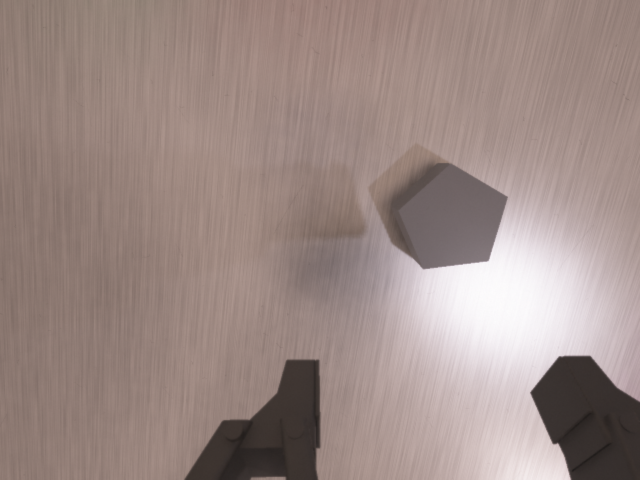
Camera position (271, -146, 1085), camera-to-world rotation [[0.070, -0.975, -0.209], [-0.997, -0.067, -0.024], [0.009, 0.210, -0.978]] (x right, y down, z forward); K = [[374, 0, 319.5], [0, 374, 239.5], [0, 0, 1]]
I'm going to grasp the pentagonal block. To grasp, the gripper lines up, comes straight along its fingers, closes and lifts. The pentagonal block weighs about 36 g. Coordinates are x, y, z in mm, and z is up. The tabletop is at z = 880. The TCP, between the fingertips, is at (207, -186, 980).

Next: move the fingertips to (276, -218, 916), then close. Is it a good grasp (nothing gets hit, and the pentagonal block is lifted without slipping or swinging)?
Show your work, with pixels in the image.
Open fingertips: (401, 160) and (559, 158)
Their height above the table: 36 mm
Way in: clear.
Between the pads: nothing. They close 11 mm short of it.
Answer: No
